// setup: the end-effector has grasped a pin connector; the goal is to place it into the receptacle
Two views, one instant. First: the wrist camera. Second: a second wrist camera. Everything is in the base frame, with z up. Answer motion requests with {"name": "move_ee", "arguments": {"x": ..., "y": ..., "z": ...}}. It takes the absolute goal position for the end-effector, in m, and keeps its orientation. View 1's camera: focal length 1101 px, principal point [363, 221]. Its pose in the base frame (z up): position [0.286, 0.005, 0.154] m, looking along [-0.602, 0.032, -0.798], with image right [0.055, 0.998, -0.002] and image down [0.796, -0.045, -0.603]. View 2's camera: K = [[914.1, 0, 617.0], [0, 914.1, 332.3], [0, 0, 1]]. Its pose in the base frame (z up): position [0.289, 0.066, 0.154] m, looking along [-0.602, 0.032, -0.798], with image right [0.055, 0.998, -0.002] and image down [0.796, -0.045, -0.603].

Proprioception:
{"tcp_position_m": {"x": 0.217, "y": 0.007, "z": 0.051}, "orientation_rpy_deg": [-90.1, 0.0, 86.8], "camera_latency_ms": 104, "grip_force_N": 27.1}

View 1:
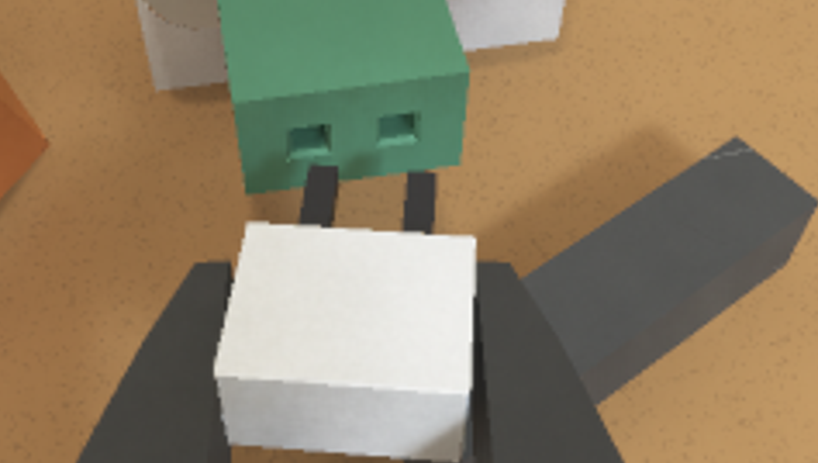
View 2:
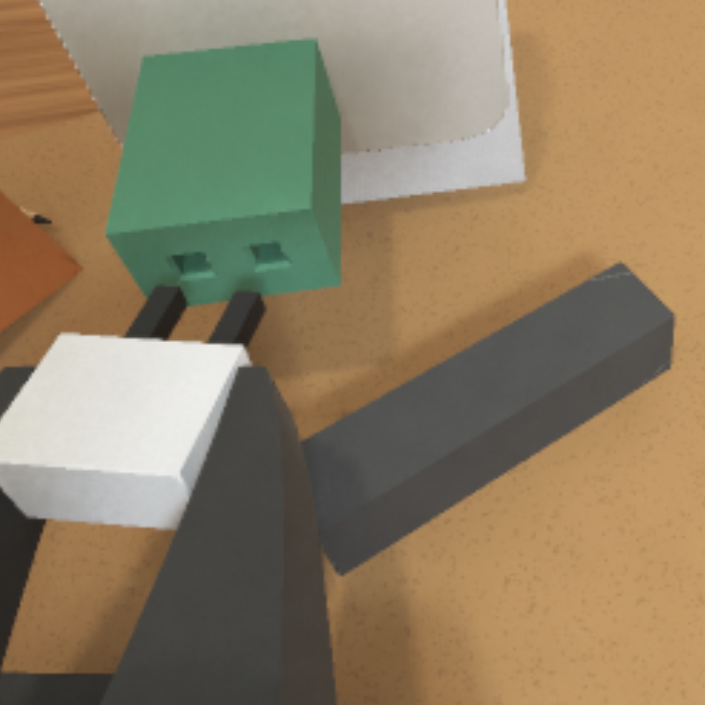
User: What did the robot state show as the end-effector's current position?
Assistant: {"x": 0.217, "y": 0.007, "z": 0.051}

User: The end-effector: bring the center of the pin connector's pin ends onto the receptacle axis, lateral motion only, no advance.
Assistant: {"name": "move_ee", "arguments": {"x": 0.217, "y": 0.007, "z": 0.045}}

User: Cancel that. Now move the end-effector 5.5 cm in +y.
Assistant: {"name": "move_ee", "arguments": {"x": 0.217, "y": 0.062, "z": 0.051}}
